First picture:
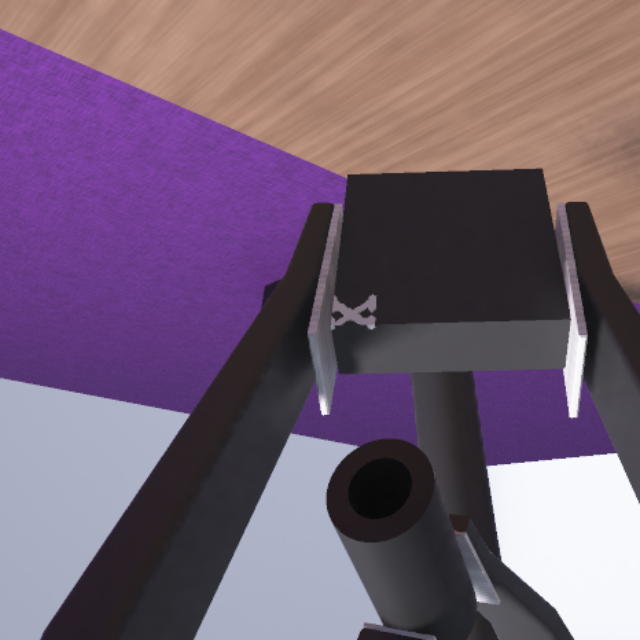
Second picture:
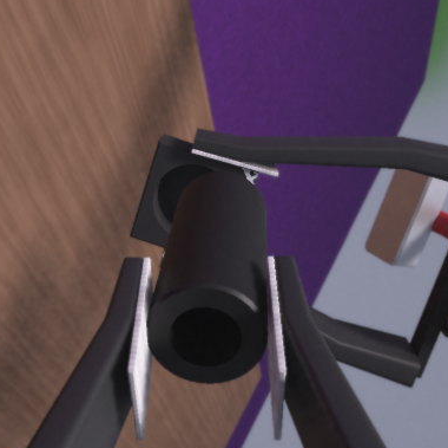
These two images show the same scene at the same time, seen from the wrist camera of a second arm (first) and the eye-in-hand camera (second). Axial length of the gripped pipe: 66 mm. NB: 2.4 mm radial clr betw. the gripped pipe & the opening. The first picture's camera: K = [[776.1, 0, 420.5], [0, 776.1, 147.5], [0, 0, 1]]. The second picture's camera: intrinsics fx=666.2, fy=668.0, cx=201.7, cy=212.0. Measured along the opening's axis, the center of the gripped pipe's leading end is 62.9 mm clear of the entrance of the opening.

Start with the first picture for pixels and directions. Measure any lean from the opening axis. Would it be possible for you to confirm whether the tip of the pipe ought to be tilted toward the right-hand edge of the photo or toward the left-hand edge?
It ought to be tilted toward the right-hand edge.

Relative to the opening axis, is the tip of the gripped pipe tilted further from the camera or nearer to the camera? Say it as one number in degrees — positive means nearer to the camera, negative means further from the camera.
-5

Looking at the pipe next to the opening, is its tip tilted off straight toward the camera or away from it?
Its tip is tilted off away from the camera.

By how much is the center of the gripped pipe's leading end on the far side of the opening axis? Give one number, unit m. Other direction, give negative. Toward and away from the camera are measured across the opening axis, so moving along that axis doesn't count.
-0.0096

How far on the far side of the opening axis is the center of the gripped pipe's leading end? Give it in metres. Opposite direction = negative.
-0.0096
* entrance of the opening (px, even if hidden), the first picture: (443, 290)
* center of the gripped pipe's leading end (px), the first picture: (379, 487)
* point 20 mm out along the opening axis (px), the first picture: (445, 346)
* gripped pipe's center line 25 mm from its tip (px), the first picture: (401, 538)
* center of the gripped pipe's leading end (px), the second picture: (221, 212)
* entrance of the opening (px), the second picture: (192, 203)
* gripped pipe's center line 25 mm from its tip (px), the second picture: (216, 250)
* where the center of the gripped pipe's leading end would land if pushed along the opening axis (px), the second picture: (231, 171)
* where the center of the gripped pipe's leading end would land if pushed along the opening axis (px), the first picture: (358, 333)
